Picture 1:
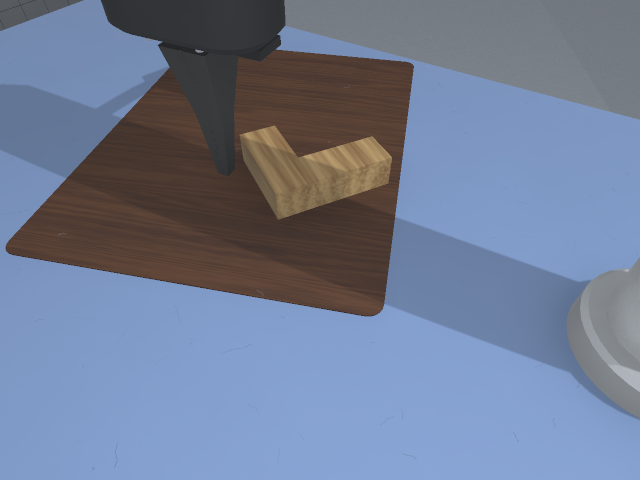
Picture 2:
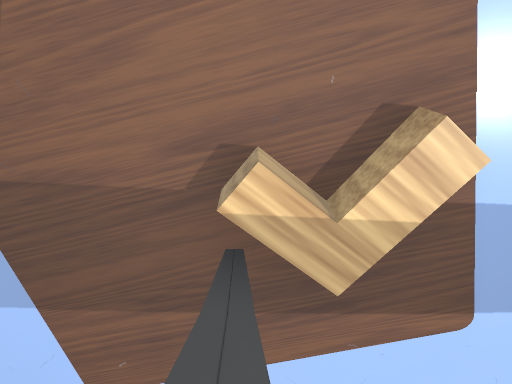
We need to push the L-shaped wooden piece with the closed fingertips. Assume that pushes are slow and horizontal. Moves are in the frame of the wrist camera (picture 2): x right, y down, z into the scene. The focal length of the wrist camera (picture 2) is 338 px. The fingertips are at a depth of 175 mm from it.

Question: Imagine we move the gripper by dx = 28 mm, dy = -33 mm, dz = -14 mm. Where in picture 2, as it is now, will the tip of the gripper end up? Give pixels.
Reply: [291, 191]

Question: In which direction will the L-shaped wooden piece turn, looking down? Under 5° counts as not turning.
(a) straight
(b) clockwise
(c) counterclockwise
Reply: b
